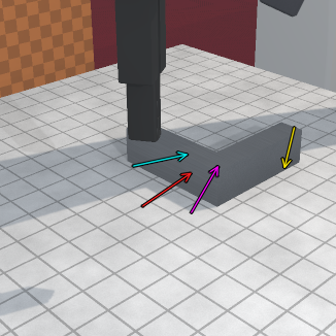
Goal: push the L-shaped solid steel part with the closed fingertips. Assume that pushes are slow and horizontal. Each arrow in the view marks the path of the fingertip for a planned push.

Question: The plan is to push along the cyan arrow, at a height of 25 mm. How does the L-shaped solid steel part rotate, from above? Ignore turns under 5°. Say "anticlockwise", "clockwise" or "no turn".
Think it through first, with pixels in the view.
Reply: The push goes from [133, 165] to [186, 154].
In the view, it goes mostly right.
The center of mass is at [214, 159]. Projected to the push's height, it's at [214, 151].
The push's line passes through the center of mass.
Pushing right, through the center of mass, slides it with almost no turn.
Answer: no turn
